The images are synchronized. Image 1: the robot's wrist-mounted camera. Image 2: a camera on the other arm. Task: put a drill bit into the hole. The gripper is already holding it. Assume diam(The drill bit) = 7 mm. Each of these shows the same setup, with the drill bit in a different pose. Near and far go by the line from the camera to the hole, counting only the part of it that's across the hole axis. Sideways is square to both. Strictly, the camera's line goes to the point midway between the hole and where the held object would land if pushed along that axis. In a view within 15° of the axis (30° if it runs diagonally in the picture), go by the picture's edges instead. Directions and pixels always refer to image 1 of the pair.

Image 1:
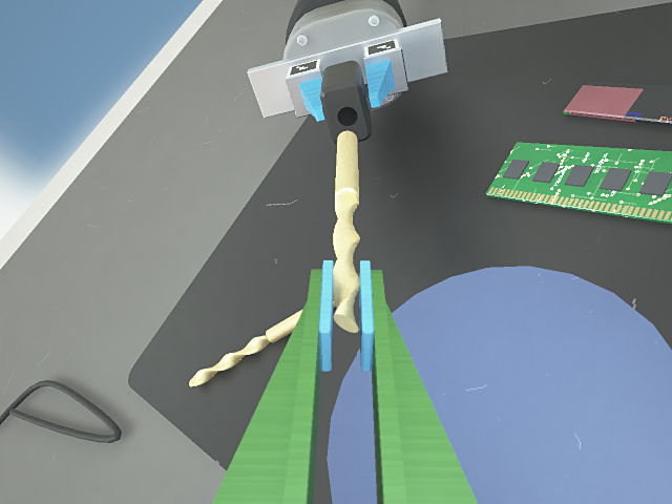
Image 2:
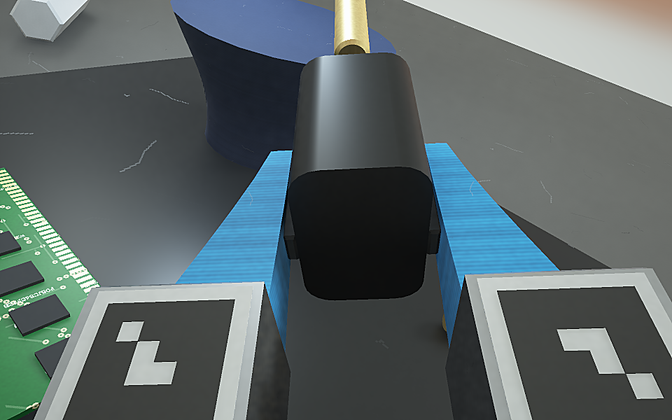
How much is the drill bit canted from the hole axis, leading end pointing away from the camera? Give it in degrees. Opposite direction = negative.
0
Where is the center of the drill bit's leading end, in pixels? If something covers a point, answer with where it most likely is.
(347, 139)

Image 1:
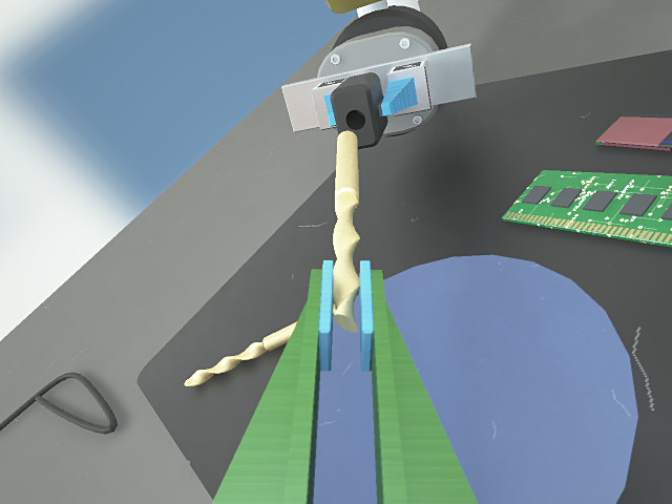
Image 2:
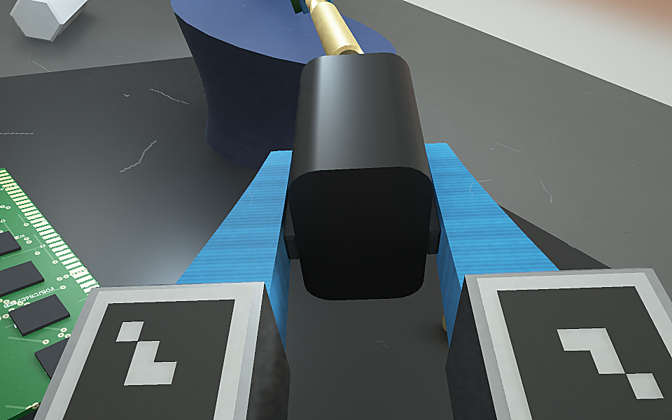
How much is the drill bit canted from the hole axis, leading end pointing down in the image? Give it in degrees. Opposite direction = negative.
-8
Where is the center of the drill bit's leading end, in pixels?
(347, 139)

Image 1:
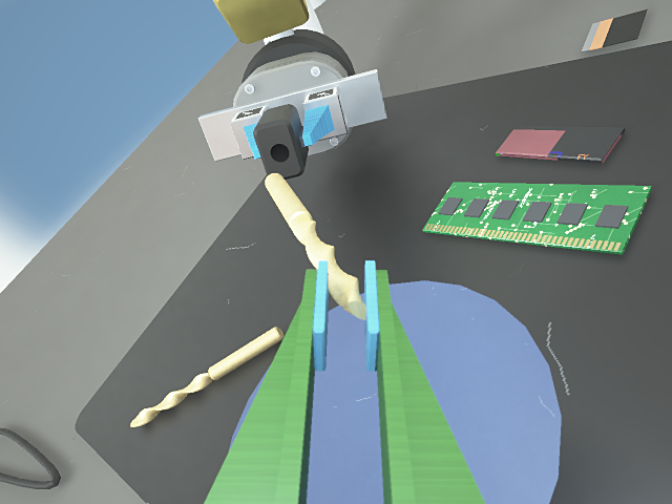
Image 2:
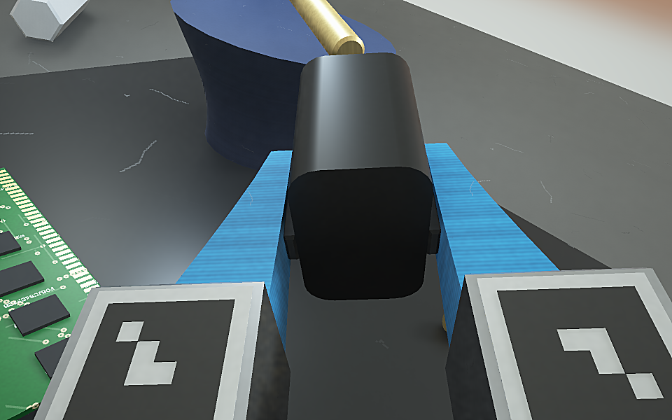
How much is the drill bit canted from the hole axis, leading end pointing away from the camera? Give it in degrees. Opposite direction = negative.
11
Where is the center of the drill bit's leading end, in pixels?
(274, 182)

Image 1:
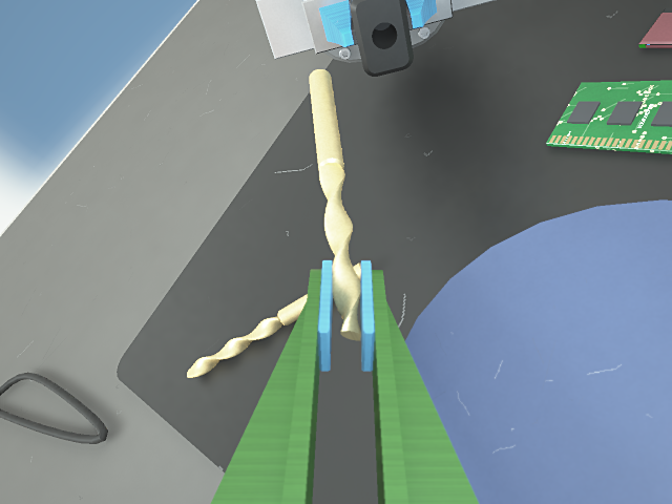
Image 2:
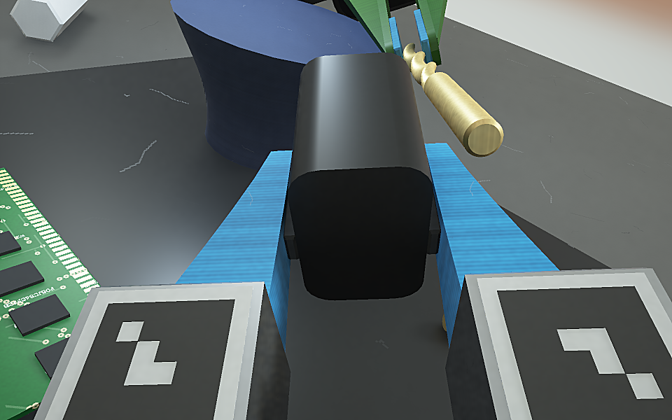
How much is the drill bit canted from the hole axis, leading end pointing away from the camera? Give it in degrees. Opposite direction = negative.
-17
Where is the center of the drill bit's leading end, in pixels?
(319, 77)
